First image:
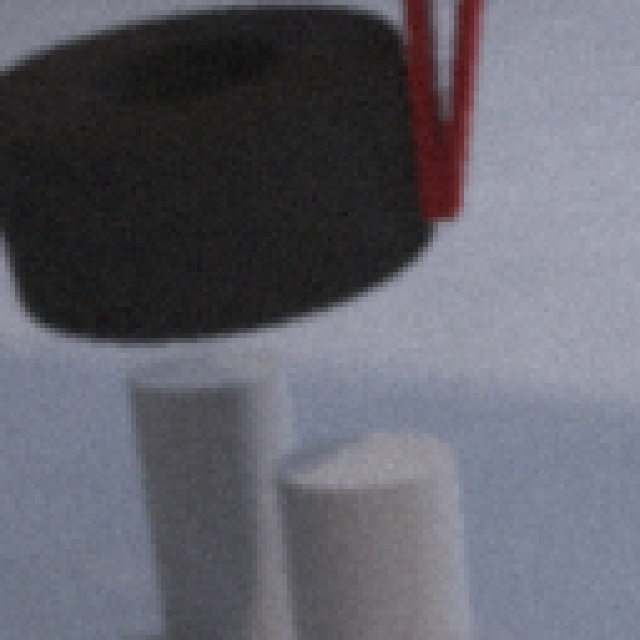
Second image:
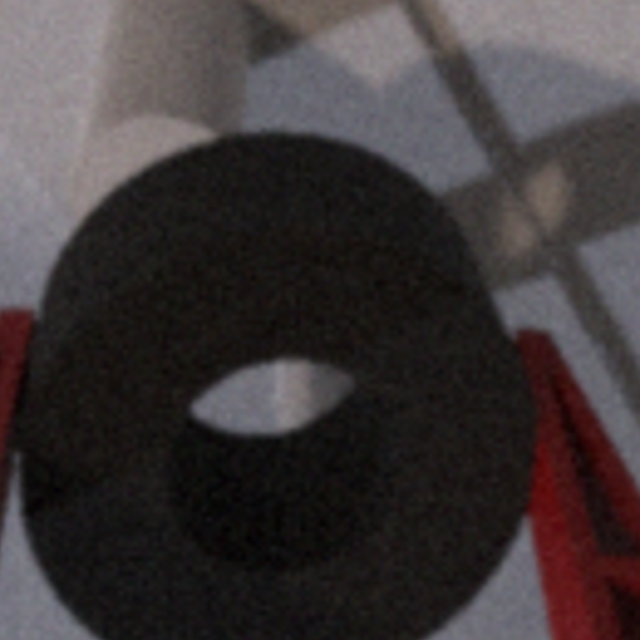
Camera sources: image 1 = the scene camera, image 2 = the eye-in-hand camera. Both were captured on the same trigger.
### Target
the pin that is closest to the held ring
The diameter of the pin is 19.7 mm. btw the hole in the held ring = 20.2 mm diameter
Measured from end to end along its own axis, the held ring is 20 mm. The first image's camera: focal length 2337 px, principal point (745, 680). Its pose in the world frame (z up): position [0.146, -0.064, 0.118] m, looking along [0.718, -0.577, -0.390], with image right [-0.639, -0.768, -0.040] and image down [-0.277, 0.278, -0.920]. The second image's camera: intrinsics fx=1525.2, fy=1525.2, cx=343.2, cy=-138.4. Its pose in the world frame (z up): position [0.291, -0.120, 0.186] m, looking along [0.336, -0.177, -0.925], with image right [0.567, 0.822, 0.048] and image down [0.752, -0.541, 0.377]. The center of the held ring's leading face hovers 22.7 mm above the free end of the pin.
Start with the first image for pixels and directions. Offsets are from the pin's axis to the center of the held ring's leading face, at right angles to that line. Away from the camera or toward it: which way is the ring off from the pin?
away
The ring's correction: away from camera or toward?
Toward the camera.
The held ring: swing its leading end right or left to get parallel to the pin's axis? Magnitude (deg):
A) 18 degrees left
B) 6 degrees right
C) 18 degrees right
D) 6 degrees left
D
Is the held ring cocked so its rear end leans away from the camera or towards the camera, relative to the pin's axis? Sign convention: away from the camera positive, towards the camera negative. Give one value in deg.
-8
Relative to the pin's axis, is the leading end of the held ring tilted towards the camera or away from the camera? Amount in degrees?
Away, 8 degrees
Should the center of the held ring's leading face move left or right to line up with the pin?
Right
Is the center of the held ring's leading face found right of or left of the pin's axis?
Left
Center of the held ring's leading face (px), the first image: (230, 257)
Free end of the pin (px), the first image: (364, 460)
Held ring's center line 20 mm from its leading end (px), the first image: (186, 73)
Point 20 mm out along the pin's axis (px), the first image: (344, 280)
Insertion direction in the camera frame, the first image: [0.04, 0.92, 0.39]
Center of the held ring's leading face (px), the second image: (265, 342)
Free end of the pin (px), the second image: (156, 192)
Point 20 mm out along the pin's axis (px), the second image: (143, 309)
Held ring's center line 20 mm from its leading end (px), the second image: (283, 466)
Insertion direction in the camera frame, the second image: [-0.05, -0.38, 0.92]
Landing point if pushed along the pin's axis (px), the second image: (265, 206)
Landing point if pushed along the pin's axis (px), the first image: (256, 461)
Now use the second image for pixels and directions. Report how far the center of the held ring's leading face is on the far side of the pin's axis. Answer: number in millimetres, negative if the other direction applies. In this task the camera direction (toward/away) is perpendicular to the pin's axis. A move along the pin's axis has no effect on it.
1.2
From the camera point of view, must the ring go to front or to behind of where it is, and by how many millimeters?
To front, 1.2 mm
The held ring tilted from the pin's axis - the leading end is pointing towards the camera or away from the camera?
Away
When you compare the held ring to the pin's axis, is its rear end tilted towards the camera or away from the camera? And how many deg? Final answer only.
Towards, 9 degrees
